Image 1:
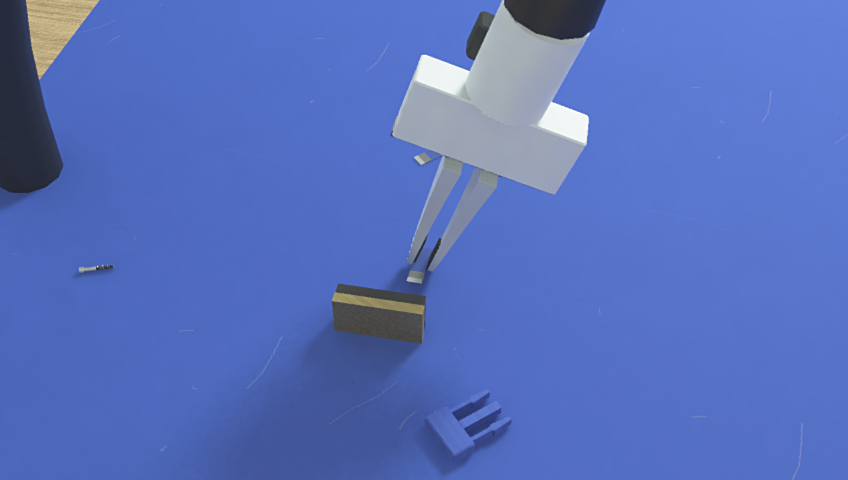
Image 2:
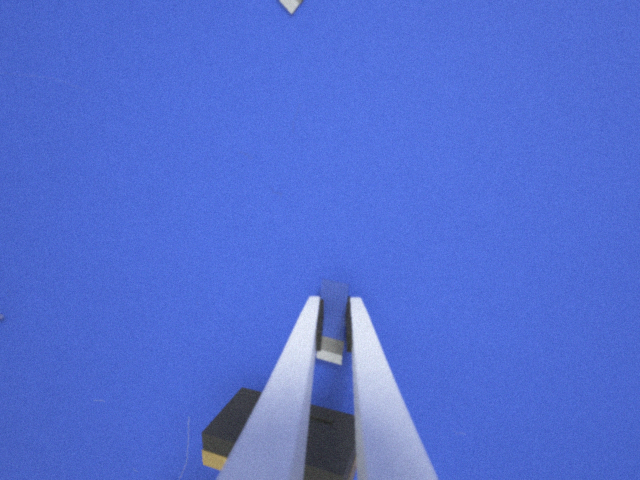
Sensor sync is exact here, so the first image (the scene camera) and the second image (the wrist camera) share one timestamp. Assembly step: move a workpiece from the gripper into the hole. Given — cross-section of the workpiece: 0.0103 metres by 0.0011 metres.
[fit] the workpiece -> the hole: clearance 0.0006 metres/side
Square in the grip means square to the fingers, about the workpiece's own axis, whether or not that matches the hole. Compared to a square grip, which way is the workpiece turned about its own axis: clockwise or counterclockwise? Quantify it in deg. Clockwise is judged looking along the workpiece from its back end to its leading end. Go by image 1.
19° clockwise
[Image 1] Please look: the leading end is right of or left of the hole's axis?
Right
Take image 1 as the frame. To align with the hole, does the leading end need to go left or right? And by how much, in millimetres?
3.8 mm left
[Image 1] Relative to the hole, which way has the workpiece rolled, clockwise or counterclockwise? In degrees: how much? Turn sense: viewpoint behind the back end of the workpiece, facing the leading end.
2° clockwise
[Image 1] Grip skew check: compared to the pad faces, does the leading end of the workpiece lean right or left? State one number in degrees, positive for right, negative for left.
-3
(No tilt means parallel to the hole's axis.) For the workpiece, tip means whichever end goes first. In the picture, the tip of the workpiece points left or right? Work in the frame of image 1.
left
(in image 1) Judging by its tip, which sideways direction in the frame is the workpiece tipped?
Left
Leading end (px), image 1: (414, 282)
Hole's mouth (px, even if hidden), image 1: (400, 314)
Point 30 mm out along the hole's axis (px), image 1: (408, 280)
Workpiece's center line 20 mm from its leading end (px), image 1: (420, 261)
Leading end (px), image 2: (329, 360)
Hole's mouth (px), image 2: (319, 419)
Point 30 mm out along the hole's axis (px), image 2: (319, 354)
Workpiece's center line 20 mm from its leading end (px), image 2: (332, 313)
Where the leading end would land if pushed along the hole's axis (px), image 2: (328, 422)
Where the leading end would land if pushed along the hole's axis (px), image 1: (406, 315)
